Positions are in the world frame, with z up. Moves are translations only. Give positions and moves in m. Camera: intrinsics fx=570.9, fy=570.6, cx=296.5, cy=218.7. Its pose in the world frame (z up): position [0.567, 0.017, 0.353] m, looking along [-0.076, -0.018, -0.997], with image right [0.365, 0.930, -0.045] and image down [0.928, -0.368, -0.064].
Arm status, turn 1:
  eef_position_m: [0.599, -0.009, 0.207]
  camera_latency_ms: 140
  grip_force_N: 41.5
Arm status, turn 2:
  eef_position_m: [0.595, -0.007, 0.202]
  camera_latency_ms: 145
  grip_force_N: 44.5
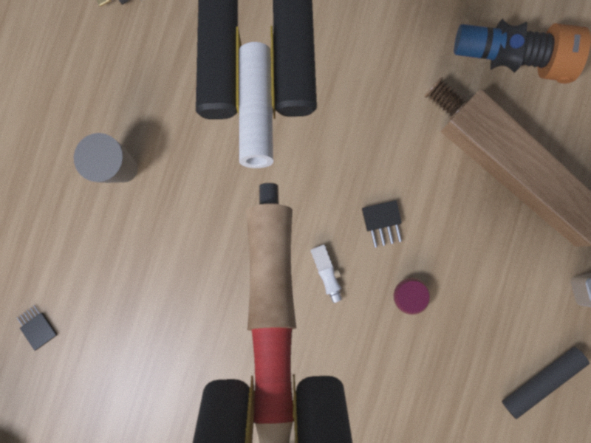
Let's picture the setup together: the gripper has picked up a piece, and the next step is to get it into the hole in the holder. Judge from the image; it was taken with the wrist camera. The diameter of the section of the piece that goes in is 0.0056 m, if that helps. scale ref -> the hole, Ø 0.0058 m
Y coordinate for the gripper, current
-0.007
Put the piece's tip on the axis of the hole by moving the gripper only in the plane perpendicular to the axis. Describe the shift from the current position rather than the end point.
[-0.001, -0.003, 0.000]
